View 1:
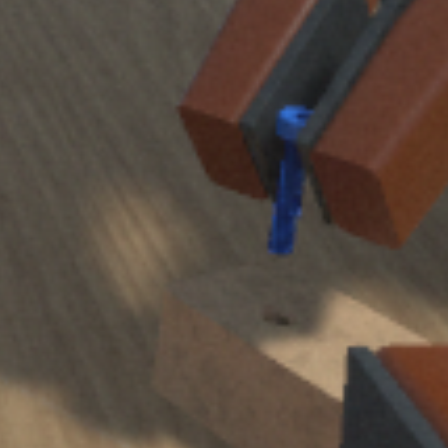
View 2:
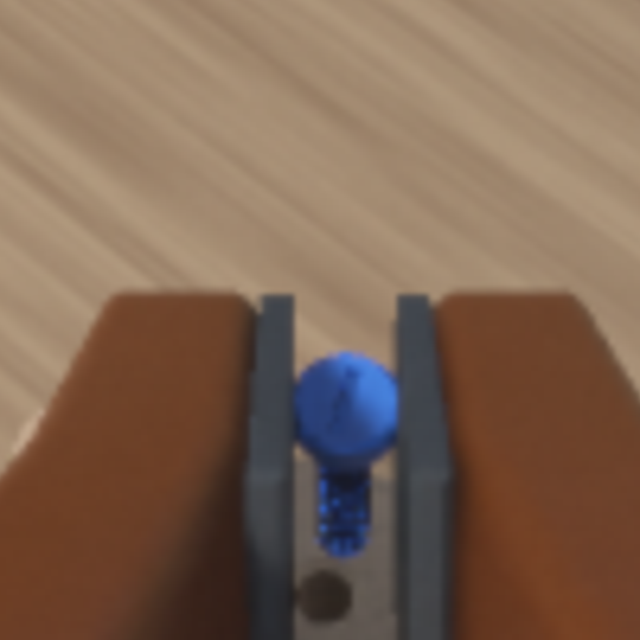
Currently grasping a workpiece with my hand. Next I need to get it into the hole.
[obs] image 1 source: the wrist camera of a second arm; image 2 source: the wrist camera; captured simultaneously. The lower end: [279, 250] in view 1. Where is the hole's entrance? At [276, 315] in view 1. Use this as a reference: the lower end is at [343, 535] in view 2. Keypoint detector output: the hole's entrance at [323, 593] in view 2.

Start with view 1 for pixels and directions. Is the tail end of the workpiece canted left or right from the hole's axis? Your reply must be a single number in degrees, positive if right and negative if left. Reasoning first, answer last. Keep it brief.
Lower end at [279, 250]
10 mm back along its center line: [294, 169]
If it were straight, that would be at [294, 169]
The difference has a component of 0.0 px left
At about 8.99 px/mm, that's 0.0 / 8.99 = 0.0 mm
Its tail end leans asin(0.0 / 10) = 0° that way
=> 0
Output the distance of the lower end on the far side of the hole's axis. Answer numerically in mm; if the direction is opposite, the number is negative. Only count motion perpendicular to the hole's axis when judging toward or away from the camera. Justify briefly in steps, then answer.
View 1: lower end at [279, 250], hole at [276, 315]
View 2: lower end at [343, 535], hole at [323, 593]
Let g be the gap along the axis, d the offset away from view 1's camera, and s the offset to the right in view 1
s ≈ -1.0 mm
In view 1 it looks 7.5 mm out along the axis: 0.91 g + 0.42 d = 7.5
In view 2 it looks 3.2 mm out along the axis: 0.39 g - 0.82 d - 0.42 s = 3.2
Solving: g = 8.0 mm, d = 0.4 mm
=> 0.4
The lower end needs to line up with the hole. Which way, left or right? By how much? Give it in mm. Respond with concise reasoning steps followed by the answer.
Lower end at [279, 250], hole at [276, 315]
Gap along the axis ≈ 8.0 mm
Pushed straight in, it lands at [268, 312]
Its miss has a component of 8.6 px left
Scale that way ≈ 8.68 px/mm
Offset = 8.6 / 8.68 = 1.0 mm
=> 1.0 mm right
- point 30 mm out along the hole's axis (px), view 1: [321, 70]
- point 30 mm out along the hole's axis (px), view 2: [324, 349]
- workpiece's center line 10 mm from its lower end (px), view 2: [344, 456]
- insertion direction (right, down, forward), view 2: [0.00, 0.55, 0.84]
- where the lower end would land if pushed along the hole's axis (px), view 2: [341, 592]
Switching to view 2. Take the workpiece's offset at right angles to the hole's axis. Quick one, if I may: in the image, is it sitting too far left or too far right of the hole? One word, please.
right
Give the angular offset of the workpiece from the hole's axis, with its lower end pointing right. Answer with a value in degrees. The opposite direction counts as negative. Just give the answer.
0
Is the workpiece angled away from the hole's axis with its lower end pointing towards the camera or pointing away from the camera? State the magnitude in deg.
0°
